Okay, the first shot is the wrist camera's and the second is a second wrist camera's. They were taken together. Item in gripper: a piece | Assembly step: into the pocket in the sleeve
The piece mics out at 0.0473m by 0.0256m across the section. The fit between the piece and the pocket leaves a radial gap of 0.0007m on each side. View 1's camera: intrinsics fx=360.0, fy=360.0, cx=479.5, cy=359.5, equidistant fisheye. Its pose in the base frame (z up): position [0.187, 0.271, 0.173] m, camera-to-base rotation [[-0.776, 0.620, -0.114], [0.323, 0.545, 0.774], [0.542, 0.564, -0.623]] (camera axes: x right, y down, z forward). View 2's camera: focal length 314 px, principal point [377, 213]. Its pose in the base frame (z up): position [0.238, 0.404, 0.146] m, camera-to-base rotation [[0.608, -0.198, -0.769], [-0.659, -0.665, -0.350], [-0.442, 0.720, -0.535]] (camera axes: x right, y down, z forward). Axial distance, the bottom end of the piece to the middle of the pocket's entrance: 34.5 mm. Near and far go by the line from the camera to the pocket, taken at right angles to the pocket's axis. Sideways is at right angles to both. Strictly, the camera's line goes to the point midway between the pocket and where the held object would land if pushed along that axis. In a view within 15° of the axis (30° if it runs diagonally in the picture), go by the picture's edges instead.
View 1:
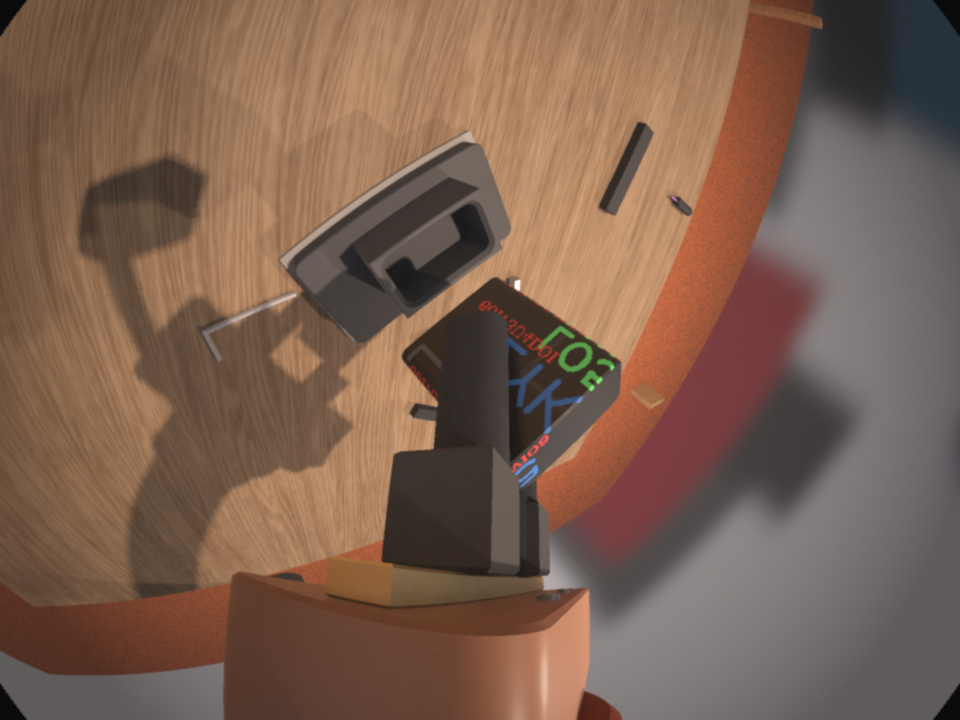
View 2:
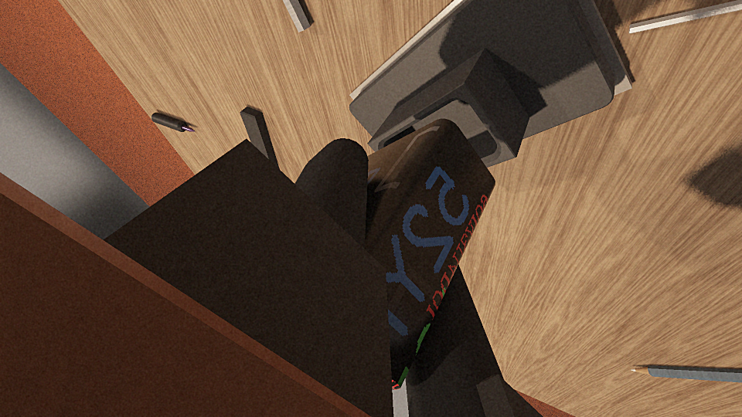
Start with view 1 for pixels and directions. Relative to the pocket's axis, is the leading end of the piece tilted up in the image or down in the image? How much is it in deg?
2 degrees down
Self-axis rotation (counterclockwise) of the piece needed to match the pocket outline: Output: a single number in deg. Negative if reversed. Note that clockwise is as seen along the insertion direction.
1
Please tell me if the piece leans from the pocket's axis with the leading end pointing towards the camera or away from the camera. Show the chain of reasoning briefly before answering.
Leading end at [460, 332]
50 mm back along its center line: [552, 415]
If it were straight, that would be at [545, 419]
The difference has a component of 3.3 px away from the camera
At about 1.37 px/mm, that's 3.3 / 1.37 = 2.4 mm
Its back end leans asin(2.4 / 50) = 3° that way, so its leading end points towards the camera
Final answer: towards
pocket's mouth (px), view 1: [442, 254]
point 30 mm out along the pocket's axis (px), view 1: [479, 282]
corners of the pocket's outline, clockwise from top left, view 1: [381, 265], [475, 200], [494, 246], [411, 308]
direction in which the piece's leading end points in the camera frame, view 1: [-0.59, -0.55, 0.59]
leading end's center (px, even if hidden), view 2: [415, 174]
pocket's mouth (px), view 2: [432, 150]
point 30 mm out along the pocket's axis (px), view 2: [405, 198]
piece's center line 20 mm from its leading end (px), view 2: [384, 218]
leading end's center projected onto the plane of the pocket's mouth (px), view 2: [449, 114]
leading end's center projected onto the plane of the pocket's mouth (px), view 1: [421, 293]
